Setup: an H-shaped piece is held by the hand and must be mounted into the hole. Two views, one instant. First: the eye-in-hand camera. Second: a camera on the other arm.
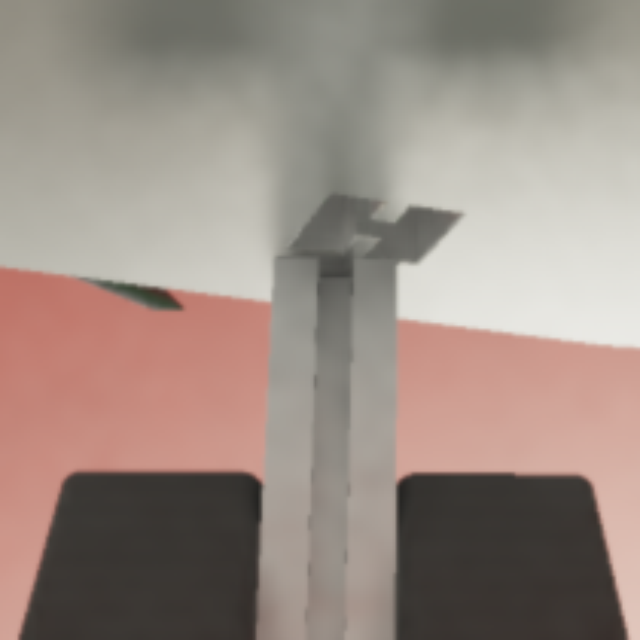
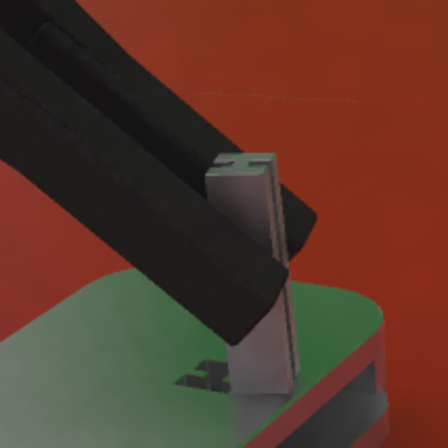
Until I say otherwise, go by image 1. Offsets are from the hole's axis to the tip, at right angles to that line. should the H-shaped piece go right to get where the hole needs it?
yes
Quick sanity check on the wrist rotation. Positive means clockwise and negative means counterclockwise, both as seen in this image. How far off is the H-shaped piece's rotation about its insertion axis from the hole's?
-18°
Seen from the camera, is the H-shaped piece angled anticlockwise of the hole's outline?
Yes
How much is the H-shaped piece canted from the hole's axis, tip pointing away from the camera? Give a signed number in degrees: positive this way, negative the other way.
2
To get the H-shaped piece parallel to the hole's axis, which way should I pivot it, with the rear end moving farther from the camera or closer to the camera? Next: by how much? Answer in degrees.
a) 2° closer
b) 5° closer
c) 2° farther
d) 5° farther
c
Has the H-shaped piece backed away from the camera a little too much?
Yes
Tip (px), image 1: (335, 282)
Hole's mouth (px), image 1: (376, 230)
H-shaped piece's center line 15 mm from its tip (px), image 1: (328, 540)
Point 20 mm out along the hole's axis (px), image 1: (371, 600)
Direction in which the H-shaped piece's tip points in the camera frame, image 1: [-0.01, -0.81, 0.59]
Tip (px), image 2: (266, 382)
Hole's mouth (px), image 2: (215, 375)
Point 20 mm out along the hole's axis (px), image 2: (203, 225)
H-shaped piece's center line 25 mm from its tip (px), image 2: (244, 192)
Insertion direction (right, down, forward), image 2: [0.02, 0.93, 0.37]
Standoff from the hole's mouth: 0.3 mm
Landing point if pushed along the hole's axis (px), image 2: (266, 384)
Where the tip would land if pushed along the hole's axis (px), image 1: (335, 277)
